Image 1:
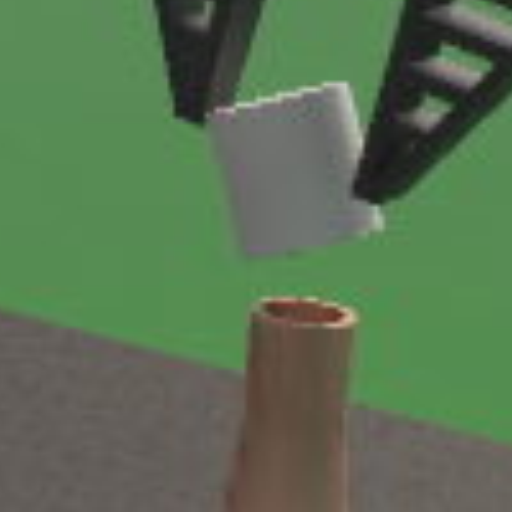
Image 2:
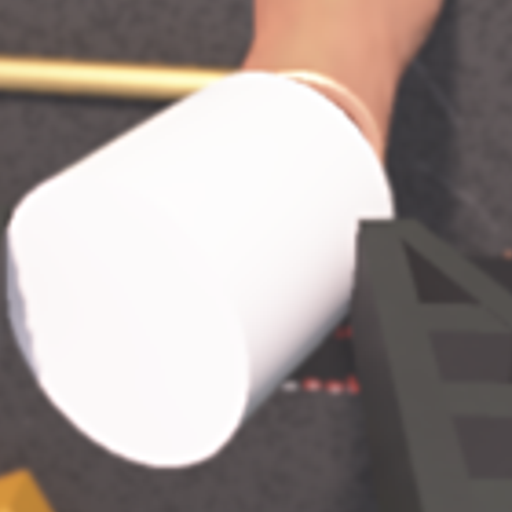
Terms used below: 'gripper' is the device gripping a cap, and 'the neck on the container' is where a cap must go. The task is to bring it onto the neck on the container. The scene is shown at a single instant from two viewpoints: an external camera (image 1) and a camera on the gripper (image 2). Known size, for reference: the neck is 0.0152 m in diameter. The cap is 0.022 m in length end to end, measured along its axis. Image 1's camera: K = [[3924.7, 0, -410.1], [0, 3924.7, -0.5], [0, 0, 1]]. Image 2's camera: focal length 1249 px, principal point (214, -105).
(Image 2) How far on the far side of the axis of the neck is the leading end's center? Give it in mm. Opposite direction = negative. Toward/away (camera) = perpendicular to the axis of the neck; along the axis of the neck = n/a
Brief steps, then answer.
Image 2: leading end at (278, 193), neck at (298, 151)
Image 1: leading end at (311, 244), neck at (303, 311)
Let g be the gap along the axis, d the offset away from image 2's camera, and s the offset to the right in image 2
s ≈ -0.6 mm
In image 2 it looks 3.8 mm out along the axis: 0.48 g + 0.88 d = 3.8
In image 1 it looks 9.9 mm out along the axis: 0.97 g - 0.21 d - 0.16 s = 9.9
Solving: g = 9.9 mm, d = -1.1 mm
Final answer: -1.1
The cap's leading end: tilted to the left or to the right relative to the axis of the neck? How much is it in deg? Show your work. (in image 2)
Leading end at (278, 193)
20 mm back along its center line: (134, 308)
If it were straight, that would be at (232, 340)
The difference has a component of 104.9 px to the left
At about 14.51 px/mm, that's 104.9 / 14.51 = 7.2 mm
Its rear end leans asin(7.2 / 20) = 21° that way, so its leading end points to the right
Final answer: Right, 21 degrees
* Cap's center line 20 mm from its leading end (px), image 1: (279, 110)
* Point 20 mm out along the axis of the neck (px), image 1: (316, 179)
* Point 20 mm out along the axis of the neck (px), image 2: (260, 274)
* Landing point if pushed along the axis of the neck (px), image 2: (295, 138)
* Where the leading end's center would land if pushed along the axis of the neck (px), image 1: (305, 309)
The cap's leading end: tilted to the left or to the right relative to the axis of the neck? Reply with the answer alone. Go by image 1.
Right
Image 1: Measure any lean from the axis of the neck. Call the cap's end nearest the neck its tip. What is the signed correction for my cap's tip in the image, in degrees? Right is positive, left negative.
-19°
